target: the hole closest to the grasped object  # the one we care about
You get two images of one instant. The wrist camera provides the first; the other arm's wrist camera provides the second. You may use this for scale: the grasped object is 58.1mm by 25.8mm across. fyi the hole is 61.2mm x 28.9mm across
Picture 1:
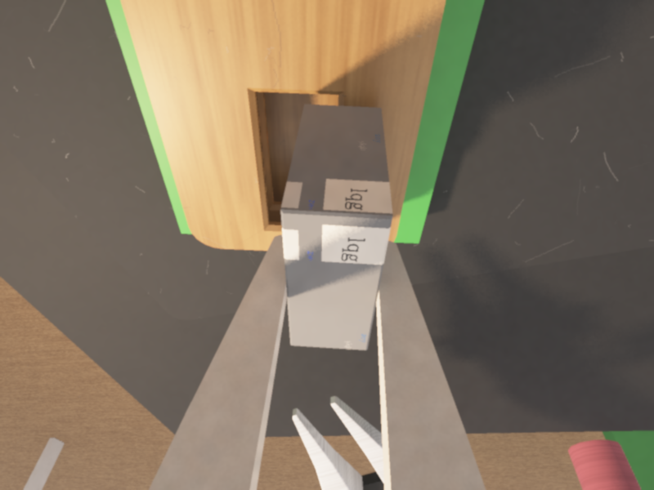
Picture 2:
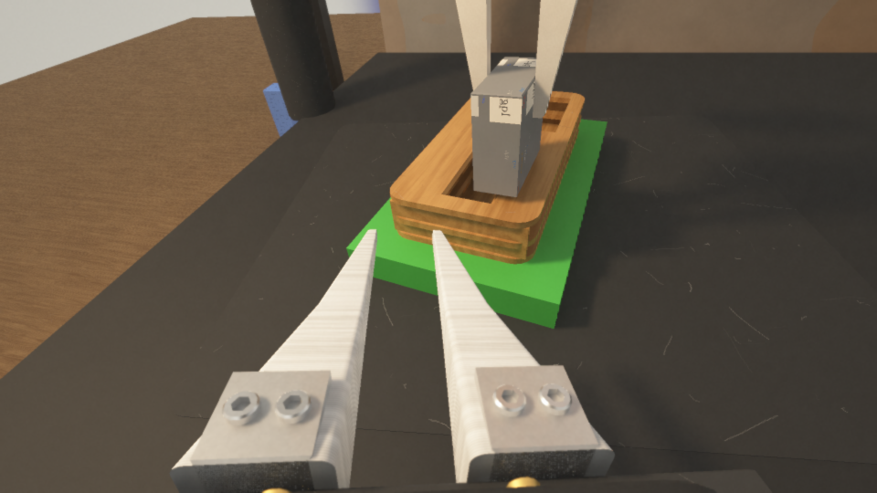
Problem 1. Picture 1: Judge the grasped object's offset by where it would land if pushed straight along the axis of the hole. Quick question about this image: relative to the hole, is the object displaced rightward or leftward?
It's displaced rightward.
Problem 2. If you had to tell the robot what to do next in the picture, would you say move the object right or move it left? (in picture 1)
I'd say move it left.
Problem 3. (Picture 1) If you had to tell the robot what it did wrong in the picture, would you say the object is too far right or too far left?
I'd say it's too far right.
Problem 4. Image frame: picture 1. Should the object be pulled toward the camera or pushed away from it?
pushed
